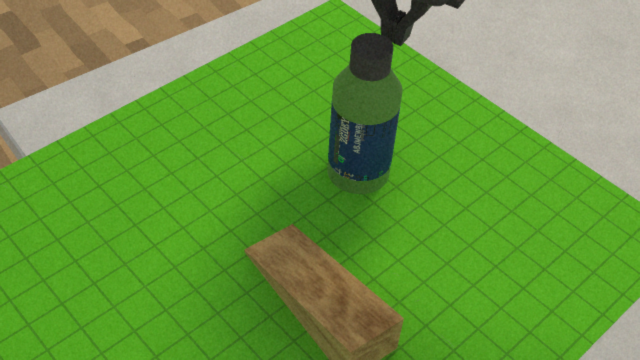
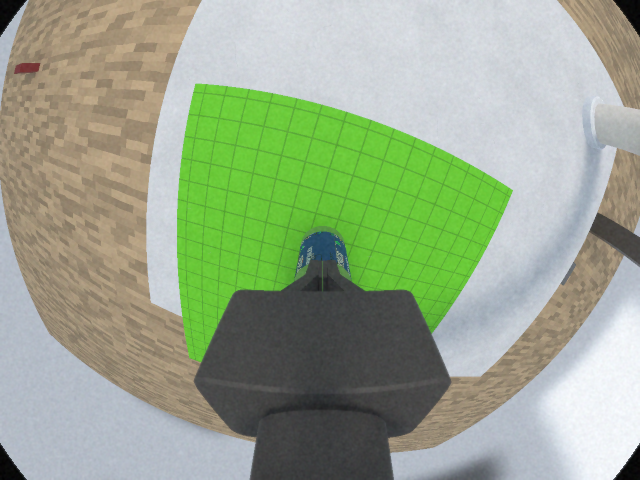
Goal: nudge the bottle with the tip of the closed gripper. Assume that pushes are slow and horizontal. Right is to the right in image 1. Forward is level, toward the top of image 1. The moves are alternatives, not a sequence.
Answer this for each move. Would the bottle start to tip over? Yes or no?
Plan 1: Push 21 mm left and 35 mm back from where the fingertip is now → Yes
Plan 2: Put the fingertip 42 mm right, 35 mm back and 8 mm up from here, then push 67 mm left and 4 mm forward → Yes
